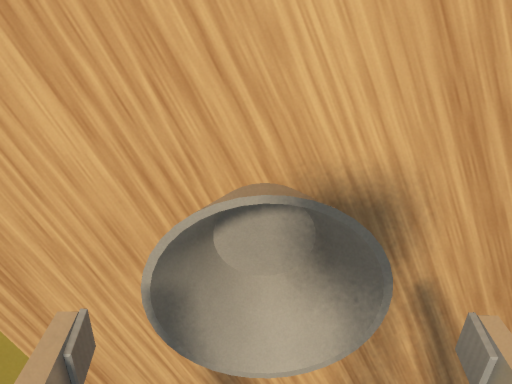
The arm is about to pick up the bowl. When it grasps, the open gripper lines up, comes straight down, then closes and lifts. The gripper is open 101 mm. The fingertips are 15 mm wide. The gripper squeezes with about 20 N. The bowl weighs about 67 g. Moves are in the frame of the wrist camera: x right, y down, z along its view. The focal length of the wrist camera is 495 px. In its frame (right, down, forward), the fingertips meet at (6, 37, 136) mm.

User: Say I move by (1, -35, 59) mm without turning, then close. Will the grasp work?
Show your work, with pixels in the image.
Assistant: Open fingertips: (146, 196) and (402, 200)
Their height above the table: 19 mm
Way in: clear.
The fingers overlap it by 24 mm from their tips.
Width at the pads: 81 mm
Once gripped, the pads press on it about 10° from head-on.
Weight: about 67 g
Center of mass: (265, 259), 32 mm horizontally from the middle of where it's gripped
The pads can hold that.
Answer: Yes.

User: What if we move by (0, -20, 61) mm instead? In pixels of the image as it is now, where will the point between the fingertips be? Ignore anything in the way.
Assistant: (271, 236)

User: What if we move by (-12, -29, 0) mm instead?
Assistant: (235, 222)

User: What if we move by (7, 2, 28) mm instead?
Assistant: (294, 312)
